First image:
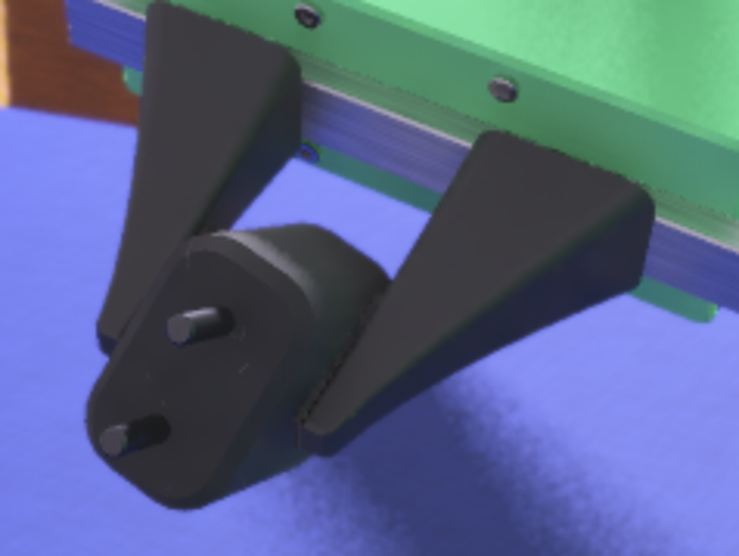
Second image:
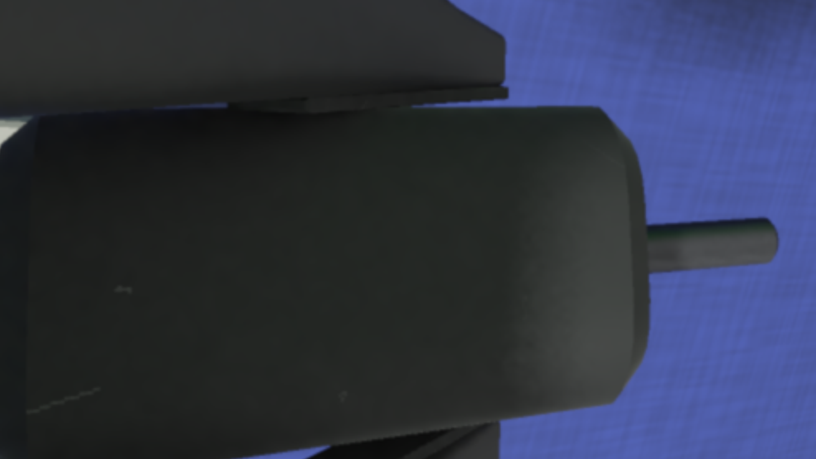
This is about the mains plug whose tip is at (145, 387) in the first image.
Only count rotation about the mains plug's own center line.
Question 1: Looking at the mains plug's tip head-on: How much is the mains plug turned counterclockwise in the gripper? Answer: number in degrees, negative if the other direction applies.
-11
